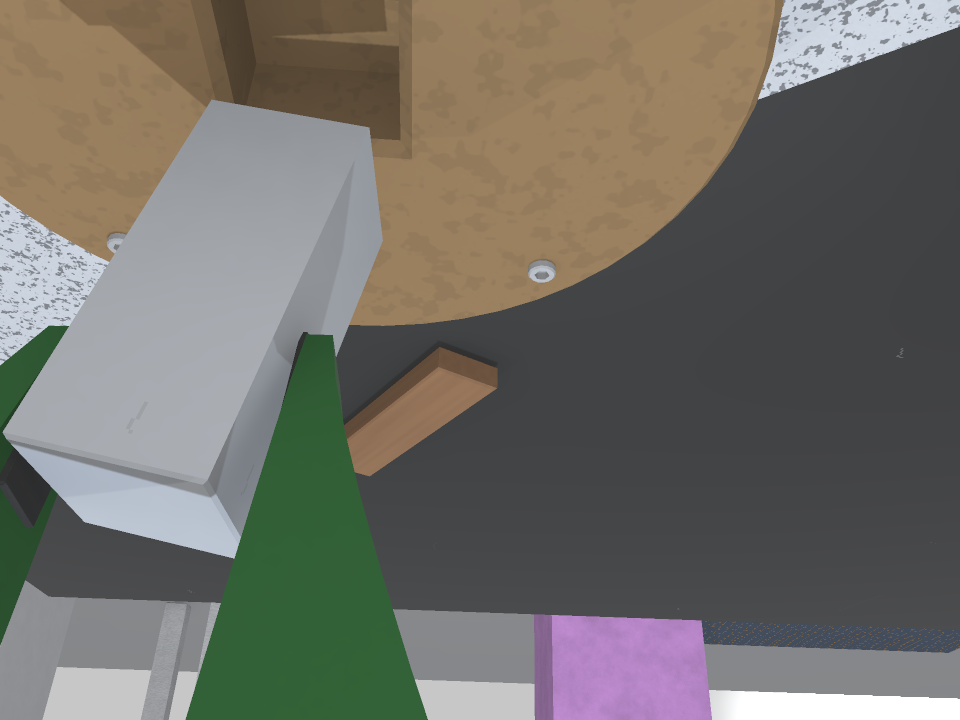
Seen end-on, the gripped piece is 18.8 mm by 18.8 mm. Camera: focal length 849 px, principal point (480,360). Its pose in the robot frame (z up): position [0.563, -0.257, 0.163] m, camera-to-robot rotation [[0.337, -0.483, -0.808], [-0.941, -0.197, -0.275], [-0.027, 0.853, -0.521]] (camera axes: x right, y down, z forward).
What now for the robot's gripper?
Tilt the gripped piece's rear end 12 deg right, pivoting on its tip. Roll it 3 deg clockwise, as seen from its rear end. Shift the gripped piece 1 mm left and 5 mm to the near side. Then push it straight in.

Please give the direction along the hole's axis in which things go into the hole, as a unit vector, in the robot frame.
[0.00, 0.00, -1.00]

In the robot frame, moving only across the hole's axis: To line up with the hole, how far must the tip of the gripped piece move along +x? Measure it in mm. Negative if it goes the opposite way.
5

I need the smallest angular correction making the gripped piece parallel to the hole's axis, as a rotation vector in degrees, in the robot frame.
[12, 2, 0]

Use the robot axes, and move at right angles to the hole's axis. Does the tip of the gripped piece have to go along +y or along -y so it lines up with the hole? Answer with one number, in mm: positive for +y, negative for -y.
1

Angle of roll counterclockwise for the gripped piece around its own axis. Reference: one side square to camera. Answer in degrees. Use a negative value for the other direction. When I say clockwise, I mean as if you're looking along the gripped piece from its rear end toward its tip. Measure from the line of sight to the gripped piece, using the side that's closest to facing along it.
27
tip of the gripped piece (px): (303,172)
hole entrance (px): (311,79)
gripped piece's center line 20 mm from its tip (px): (241,297)
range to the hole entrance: 11.3 cm
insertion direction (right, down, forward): [0.03, -0.85, 0.52]
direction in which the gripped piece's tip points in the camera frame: [0.23, -0.81, 0.54]
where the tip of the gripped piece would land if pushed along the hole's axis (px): (314,111)
